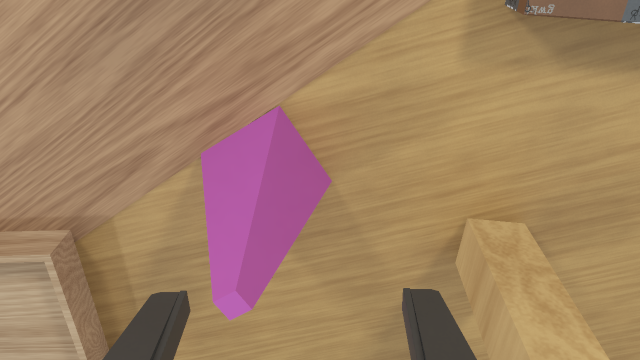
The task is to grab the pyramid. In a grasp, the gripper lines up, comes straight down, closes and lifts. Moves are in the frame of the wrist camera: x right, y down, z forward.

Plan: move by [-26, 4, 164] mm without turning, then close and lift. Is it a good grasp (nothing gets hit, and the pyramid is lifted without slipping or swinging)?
No
